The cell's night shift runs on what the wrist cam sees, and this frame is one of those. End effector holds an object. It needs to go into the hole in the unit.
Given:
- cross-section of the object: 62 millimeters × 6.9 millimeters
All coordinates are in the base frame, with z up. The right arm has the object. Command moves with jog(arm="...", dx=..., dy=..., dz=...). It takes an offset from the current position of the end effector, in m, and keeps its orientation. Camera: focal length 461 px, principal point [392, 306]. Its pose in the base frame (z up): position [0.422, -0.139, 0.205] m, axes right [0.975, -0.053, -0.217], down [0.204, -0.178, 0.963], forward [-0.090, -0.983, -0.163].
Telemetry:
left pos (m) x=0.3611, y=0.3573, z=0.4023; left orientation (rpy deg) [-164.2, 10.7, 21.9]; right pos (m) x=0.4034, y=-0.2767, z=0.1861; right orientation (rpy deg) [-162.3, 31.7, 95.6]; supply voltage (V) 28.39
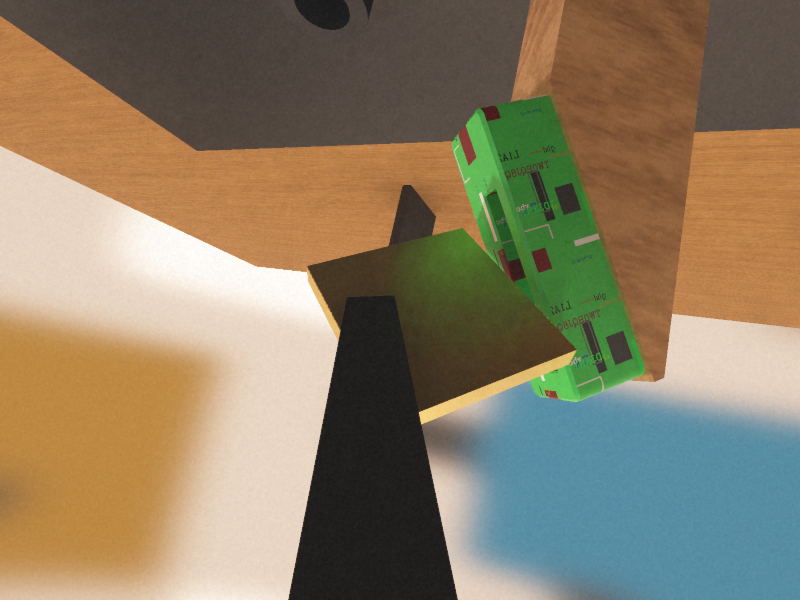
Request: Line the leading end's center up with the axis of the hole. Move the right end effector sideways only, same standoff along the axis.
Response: jog(arm="right", dx=-0.0008, dy=-0.0001, dz=-0.0011)
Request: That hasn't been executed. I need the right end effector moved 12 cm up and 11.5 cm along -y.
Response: jog(arm="right", dx=0.0000, dy=-0.1150, dz=0.1200)
